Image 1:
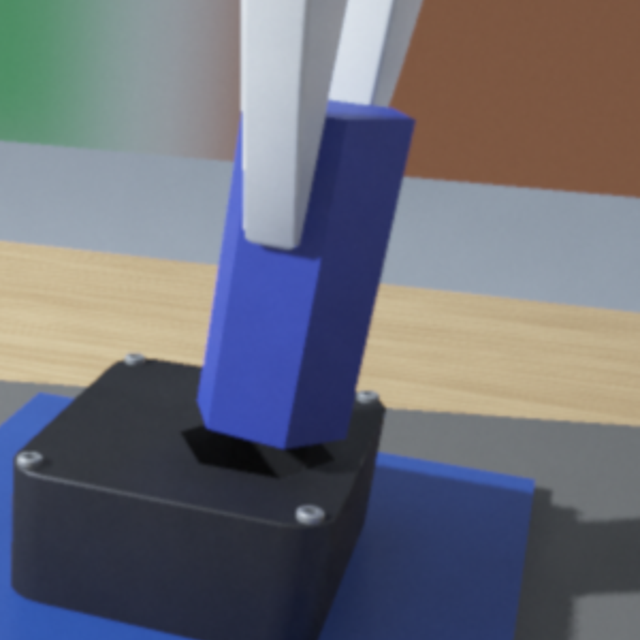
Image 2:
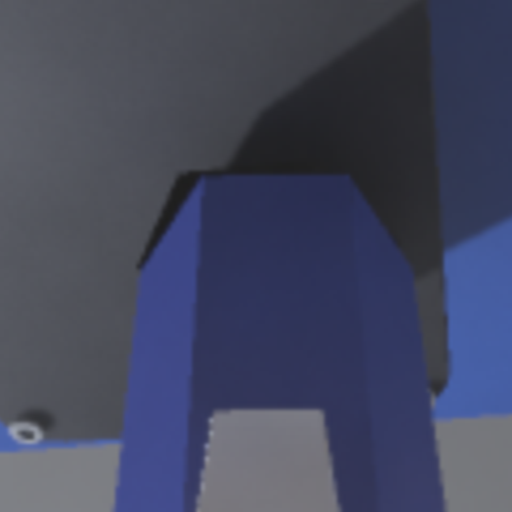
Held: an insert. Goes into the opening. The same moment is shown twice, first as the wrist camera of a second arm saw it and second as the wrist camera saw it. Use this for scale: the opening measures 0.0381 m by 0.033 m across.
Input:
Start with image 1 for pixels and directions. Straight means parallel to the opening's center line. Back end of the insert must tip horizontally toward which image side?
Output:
Left
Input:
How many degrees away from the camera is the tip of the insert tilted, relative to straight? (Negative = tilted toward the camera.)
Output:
-2°
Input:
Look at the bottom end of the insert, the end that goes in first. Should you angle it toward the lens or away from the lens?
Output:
away
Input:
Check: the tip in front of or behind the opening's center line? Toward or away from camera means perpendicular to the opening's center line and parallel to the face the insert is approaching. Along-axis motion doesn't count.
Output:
Behind
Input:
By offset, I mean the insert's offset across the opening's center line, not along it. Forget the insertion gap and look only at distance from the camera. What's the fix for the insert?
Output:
Move it toward the camera.
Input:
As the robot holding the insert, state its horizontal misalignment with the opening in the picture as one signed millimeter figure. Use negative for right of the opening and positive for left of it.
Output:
-2 mm
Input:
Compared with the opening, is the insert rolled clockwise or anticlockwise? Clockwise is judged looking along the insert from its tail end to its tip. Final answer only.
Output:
Clockwise
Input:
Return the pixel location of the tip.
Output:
(269, 419)
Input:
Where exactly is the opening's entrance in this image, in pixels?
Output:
(256, 445)
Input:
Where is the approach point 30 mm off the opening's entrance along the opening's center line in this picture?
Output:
(272, 323)
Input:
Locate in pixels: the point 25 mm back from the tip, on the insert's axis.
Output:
(288, 315)
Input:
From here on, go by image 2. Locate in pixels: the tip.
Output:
(276, 271)
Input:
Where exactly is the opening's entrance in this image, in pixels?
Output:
(266, 256)
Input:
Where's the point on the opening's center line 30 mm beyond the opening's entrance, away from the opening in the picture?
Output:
(260, 418)
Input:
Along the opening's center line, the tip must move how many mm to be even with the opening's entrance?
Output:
6 mm
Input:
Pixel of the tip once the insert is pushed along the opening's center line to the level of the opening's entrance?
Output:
(277, 241)
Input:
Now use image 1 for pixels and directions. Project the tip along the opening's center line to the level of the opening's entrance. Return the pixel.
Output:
(266, 443)
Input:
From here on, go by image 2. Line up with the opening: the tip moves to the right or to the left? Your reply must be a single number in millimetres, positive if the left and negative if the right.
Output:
1
